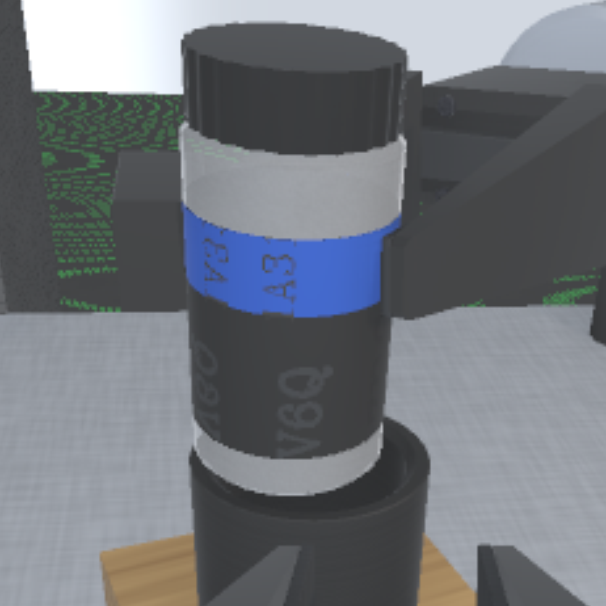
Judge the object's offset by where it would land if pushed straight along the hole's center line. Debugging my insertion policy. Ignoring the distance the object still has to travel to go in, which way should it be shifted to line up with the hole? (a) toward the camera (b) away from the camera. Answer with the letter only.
b

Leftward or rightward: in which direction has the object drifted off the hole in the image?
Leftward

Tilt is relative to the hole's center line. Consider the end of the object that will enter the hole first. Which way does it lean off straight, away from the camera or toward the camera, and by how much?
Away from the camera, 3°

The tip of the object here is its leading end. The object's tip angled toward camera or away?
away
